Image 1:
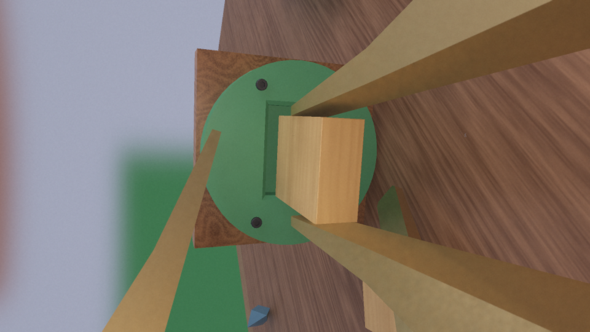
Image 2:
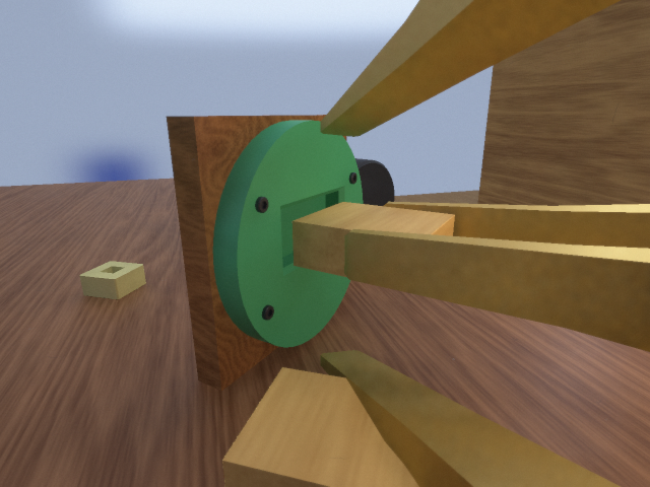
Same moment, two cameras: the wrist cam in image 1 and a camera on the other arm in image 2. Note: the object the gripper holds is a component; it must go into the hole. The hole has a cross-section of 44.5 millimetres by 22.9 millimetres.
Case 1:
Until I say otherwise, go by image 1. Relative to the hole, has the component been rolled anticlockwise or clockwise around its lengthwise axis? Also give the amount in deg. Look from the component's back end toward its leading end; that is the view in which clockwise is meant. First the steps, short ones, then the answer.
Across its leading end, its midline runs from (291, 195) to (295, 116)
Matched to the hole, that would run from (291, 195) to (295, 116)
So it's rolled about 0°
So: 0°
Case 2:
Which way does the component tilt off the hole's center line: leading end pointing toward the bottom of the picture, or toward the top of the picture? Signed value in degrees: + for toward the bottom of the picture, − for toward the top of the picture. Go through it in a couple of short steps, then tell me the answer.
Leading end at (293, 156)
30 mm back along its center line: (319, 164)
If it were straight, that would be at (319, 165)
The difference has a component of 0.2 px toward the top of the picture
At about 2.43 px/mm, that's 0.2 / 2.43 = 0.1 mm
Its back end leans asin(0.1 / 30) = 0° that way
So: 0
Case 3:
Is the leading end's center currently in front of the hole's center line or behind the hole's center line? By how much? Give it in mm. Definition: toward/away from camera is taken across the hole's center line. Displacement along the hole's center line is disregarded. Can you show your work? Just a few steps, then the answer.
Image 1: leading end at (293, 156), hole at (290, 151)
Image 2: leading end at (319, 231), hole at (316, 226)
Let g be the gap along the axis, d the offset away from image 1's camera, and s the offset downward in image 1
s ≈ 1.8 mm
In image 1 it looks 2.4 mm out along the axis: 0.35 g + 0.94 d - 0.01 s = 2.4
In image 2 it looks 1.5 mm out along the axis: 0.86 g + 0.02 d - 0.51 s = 1.5
Solving: g = 2.8 mm, d = 1.5 mm
So: Behind, 1.5 mm
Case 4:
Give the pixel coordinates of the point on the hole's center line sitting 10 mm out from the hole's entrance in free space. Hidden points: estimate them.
(297, 153)
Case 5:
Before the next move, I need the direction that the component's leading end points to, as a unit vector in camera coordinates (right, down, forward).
[-0.35, -0.14, 0.93]
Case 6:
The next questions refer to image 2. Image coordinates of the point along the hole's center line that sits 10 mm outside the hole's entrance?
(337, 229)
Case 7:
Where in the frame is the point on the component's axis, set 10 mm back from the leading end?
(341, 234)
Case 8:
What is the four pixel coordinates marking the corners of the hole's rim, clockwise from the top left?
(283, 210), (342, 190), (342, 239), (286, 269)
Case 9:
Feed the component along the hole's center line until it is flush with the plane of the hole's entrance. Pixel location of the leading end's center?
(314, 230)
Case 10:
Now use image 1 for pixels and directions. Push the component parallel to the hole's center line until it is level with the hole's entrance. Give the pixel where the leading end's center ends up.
(291, 155)
